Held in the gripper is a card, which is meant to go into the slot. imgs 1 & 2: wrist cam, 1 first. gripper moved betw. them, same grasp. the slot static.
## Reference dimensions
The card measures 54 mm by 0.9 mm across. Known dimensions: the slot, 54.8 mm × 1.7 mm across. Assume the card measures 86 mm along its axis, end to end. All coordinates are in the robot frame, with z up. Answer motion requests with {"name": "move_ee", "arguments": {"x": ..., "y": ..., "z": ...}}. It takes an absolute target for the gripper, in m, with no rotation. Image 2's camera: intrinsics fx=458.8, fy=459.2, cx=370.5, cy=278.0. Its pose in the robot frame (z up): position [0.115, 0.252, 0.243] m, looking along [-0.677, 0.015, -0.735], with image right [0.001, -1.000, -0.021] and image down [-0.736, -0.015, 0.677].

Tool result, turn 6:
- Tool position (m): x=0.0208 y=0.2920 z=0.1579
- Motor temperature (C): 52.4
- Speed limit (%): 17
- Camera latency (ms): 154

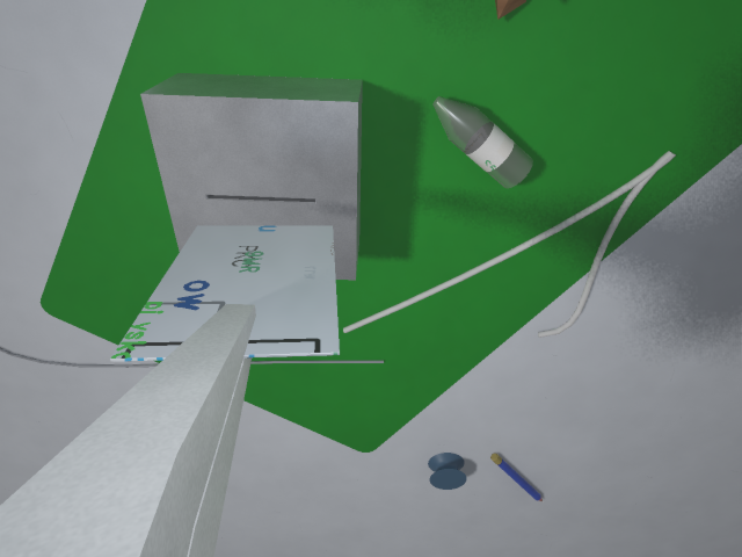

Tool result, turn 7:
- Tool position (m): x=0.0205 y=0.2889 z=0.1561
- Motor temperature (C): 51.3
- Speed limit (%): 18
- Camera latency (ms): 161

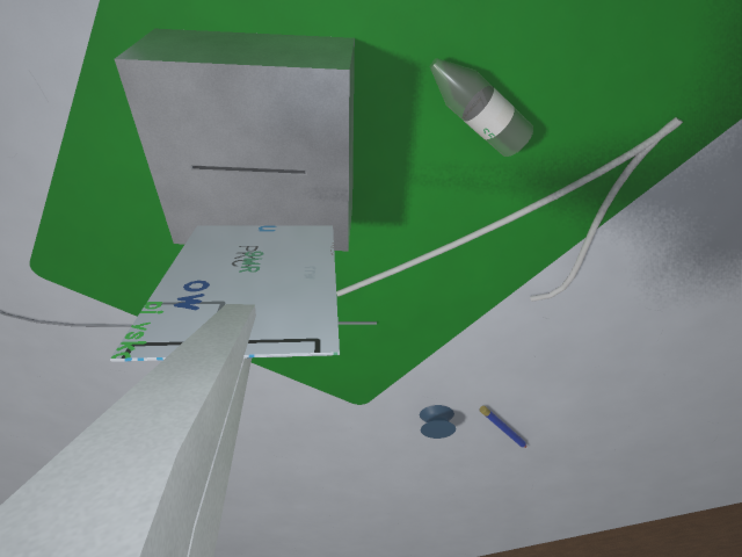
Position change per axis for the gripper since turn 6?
x=-0.0003 y=-0.0031 z=-0.0018
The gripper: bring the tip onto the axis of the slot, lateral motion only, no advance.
{"name": "move_ee", "arguments": {"x": 0.0190, "y": 0.3066, "z": 0.1561}}
